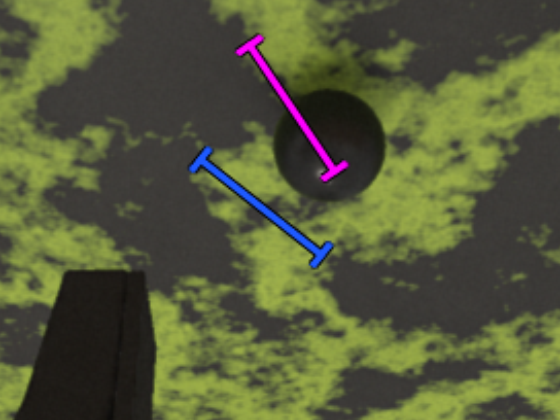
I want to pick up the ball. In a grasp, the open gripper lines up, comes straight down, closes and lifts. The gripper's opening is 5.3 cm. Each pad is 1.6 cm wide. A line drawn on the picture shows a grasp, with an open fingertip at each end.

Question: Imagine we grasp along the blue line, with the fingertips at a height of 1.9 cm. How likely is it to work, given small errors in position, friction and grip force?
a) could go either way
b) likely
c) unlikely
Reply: c
